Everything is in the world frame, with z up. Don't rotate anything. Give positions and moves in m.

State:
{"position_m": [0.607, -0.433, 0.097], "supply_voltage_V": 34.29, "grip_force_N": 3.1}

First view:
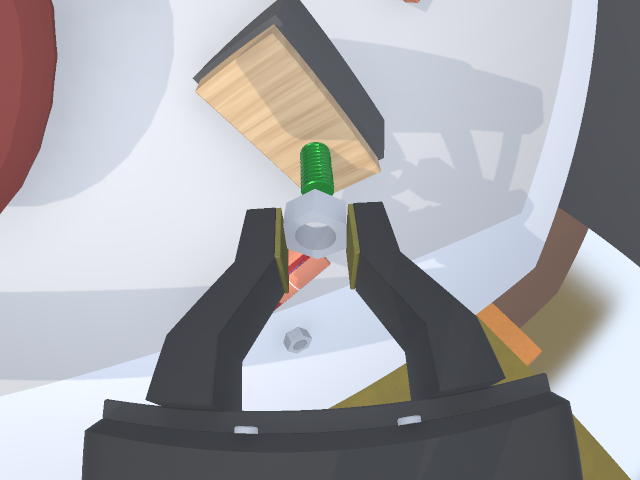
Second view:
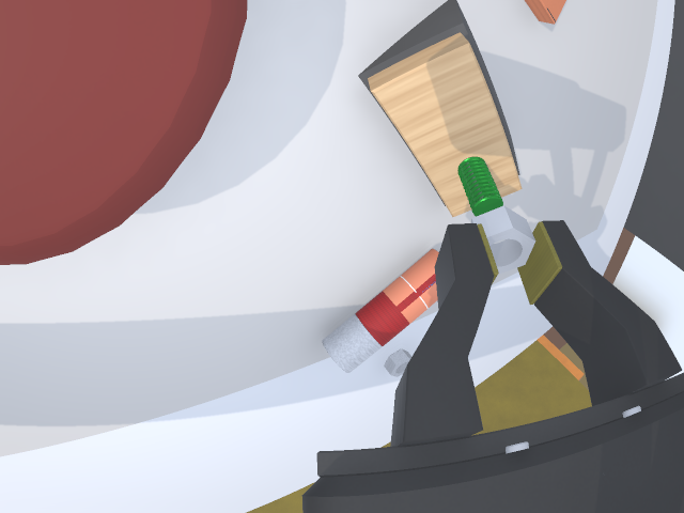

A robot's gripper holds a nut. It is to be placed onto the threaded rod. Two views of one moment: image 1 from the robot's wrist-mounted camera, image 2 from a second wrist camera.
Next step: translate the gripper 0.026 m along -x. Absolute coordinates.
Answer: [0.581, -0.433, 0.097]
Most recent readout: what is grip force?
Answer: 3.1 N
